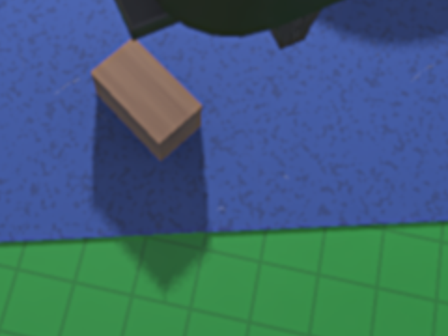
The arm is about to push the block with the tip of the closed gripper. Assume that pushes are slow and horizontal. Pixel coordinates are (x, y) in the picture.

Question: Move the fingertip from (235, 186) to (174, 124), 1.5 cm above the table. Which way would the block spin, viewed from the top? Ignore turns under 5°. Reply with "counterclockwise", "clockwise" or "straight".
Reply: straight
